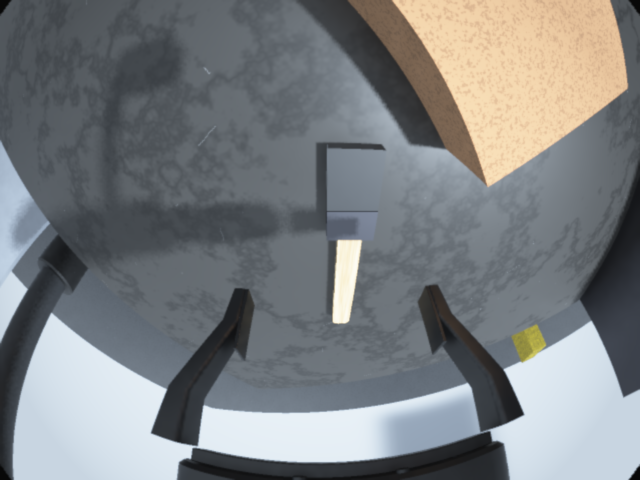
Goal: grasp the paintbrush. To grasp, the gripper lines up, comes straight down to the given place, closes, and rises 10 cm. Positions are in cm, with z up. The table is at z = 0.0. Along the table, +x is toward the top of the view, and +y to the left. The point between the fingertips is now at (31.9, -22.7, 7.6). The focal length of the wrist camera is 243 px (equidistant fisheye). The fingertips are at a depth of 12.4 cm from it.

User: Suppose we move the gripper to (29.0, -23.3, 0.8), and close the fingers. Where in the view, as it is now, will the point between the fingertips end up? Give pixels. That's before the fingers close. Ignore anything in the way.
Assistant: (339, 249)

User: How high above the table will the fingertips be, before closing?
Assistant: 0.8 cm

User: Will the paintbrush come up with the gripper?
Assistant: Yes.

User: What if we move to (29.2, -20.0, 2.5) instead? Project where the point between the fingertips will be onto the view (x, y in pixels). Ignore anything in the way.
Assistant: (297, 263)

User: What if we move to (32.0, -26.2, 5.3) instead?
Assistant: (394, 262)
